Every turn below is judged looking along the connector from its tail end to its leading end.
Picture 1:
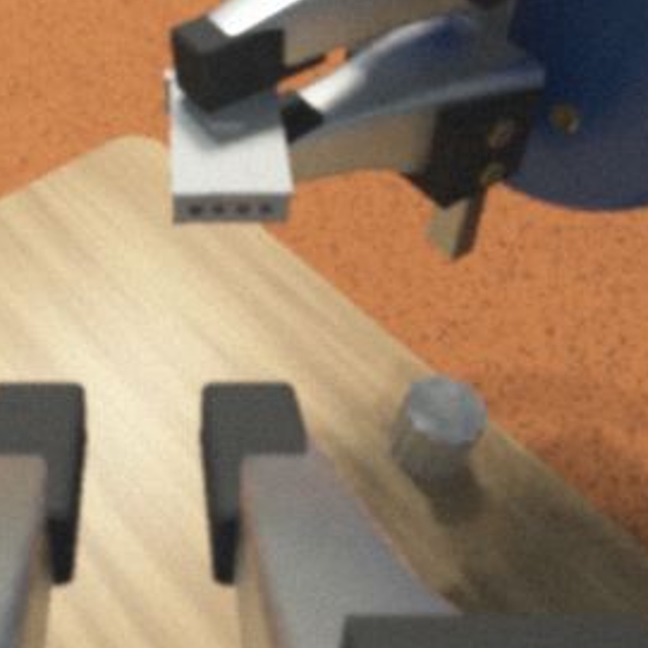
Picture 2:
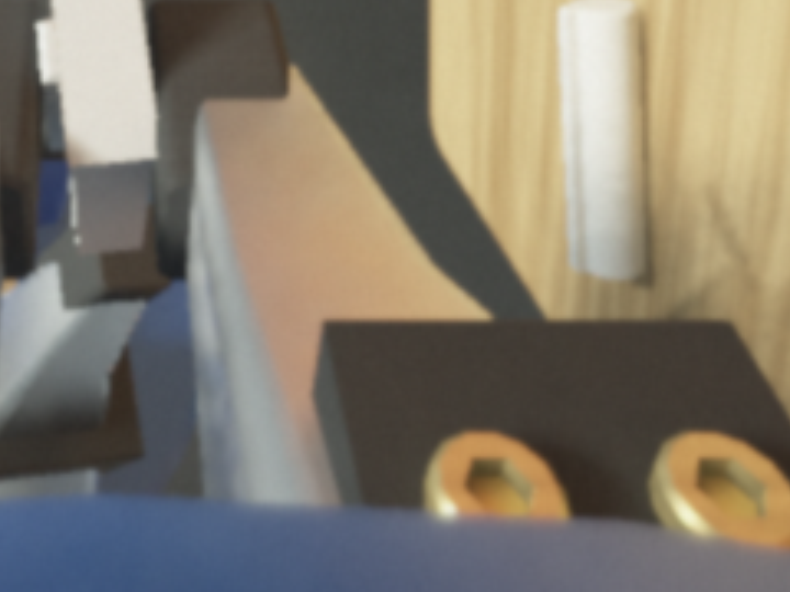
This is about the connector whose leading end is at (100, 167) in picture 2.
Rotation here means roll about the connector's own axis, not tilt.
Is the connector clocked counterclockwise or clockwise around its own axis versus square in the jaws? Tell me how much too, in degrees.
6° counterclockwise
